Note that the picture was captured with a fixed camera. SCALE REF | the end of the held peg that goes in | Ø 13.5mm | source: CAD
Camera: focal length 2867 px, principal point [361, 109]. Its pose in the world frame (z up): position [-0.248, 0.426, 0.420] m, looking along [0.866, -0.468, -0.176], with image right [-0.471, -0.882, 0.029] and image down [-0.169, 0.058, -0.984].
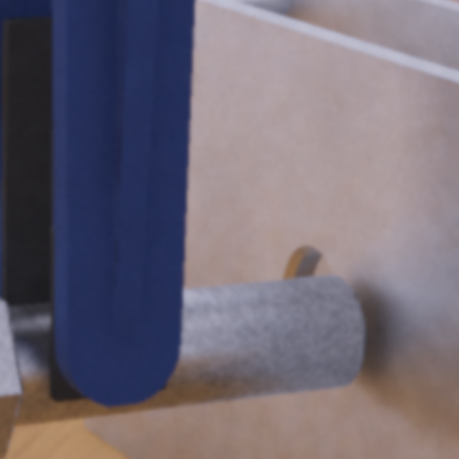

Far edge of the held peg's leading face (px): [319, 332]
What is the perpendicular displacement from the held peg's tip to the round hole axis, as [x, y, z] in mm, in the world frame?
[11.2, 0.0, -0.4]
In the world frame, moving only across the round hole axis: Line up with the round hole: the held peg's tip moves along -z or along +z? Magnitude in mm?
0 mm
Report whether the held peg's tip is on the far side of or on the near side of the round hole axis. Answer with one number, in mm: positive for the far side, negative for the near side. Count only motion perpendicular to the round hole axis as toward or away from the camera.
-11
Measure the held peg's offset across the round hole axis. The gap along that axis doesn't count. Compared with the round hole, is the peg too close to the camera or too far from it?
Too close
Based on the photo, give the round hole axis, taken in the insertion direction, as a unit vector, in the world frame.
[0.00, -1.00, 0.00]
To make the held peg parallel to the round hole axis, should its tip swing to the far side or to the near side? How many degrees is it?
0°
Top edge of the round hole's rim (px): [304, 253]
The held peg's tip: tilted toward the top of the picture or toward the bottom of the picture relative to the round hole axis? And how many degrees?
0°
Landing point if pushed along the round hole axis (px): [353, 329]
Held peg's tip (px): [341, 330]
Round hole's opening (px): [310, 310]
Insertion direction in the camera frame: [0.88, -0.06, 0.47]
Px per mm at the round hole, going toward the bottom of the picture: 8.1
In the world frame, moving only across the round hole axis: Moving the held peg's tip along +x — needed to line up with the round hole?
Yes
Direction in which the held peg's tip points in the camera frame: [0.88, -0.06, 0.47]
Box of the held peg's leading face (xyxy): [318, 279, 365, 380]
